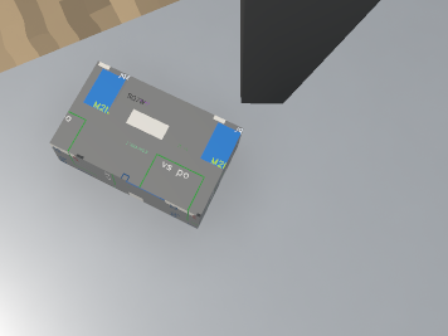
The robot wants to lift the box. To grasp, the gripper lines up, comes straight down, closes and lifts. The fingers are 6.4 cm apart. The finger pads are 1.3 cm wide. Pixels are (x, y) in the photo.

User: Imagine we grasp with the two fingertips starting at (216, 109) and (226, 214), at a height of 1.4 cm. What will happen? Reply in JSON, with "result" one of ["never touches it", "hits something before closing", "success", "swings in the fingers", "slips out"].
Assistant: {"result": "slips out"}
